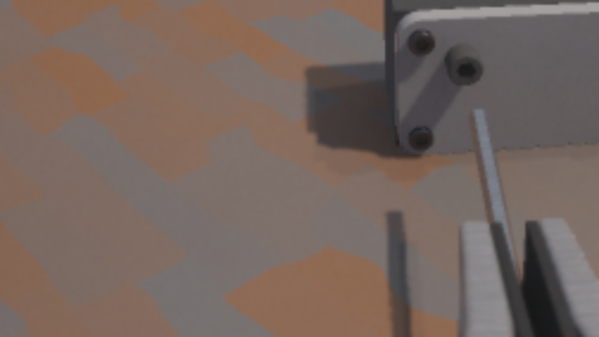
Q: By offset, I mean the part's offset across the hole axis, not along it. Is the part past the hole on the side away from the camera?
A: No

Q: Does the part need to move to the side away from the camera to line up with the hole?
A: Yes

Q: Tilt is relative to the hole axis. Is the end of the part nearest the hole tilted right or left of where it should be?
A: right

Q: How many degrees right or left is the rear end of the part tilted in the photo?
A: 3° left.

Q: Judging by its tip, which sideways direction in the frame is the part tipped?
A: Right
